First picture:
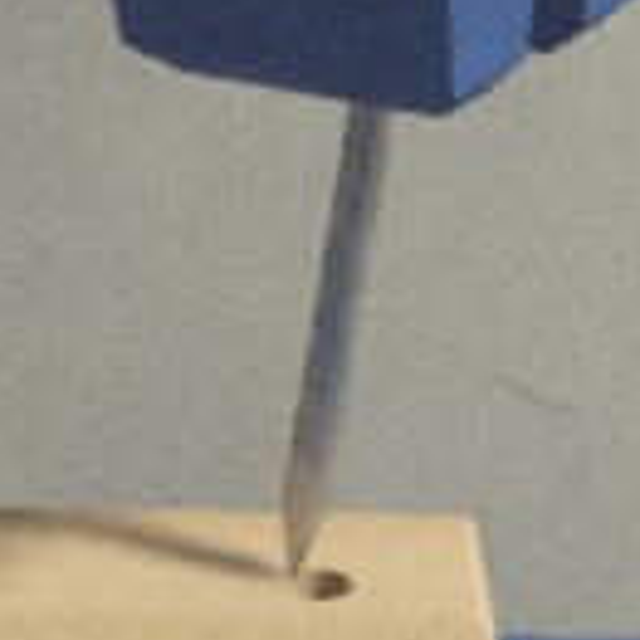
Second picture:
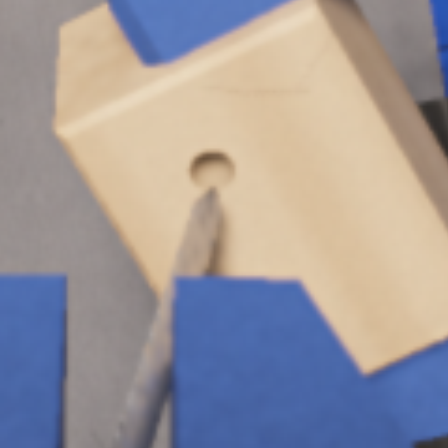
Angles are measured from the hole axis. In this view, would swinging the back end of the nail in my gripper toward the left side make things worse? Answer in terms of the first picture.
No
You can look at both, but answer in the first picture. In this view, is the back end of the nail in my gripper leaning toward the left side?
No
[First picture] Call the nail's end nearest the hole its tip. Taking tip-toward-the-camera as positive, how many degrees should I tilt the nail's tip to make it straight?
-7 degrees
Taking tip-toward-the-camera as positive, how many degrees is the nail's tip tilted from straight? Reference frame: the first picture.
7 degrees
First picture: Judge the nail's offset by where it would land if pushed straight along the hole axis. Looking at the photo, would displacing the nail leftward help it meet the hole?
No
